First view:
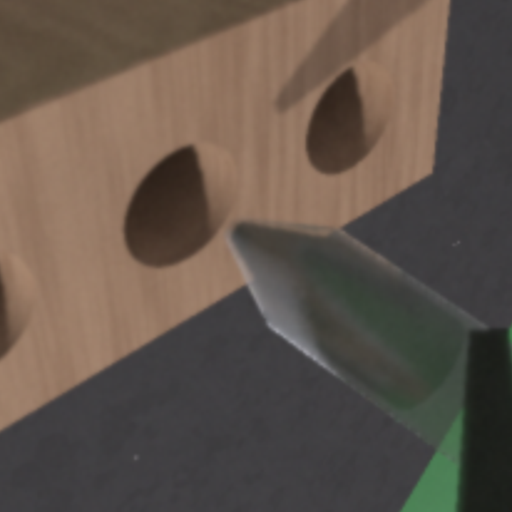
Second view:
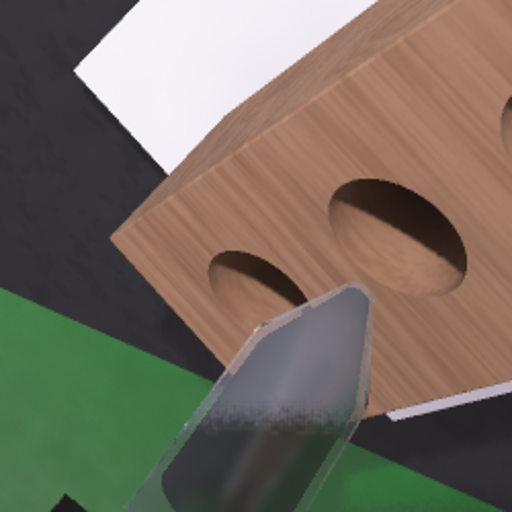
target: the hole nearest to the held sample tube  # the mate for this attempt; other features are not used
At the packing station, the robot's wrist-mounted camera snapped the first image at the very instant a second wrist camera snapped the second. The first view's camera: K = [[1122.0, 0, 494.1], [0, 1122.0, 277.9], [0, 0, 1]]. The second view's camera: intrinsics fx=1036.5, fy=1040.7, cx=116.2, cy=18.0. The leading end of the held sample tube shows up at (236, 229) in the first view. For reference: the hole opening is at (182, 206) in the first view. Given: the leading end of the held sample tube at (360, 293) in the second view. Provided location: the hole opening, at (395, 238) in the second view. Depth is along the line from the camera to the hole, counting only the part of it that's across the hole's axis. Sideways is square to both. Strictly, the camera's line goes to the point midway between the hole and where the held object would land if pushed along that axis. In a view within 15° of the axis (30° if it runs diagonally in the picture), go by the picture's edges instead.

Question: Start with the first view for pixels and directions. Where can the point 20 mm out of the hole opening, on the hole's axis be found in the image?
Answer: (281, 276)
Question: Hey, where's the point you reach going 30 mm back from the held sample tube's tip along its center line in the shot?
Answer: (397, 342)
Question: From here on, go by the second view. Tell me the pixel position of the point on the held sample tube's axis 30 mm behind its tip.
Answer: (238, 477)
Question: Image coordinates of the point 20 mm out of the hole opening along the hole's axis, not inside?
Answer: (324, 344)
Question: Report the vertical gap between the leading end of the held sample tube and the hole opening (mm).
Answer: 9.4 mm
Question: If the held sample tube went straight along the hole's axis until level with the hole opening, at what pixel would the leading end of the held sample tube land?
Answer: (391, 246)
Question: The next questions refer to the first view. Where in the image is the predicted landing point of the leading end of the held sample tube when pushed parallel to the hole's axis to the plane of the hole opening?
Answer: (191, 197)
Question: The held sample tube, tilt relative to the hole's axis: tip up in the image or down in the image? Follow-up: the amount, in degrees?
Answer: 0°
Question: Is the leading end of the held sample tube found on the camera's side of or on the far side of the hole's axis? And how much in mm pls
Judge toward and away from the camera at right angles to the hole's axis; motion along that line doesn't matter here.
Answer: far side, 0.3 mm
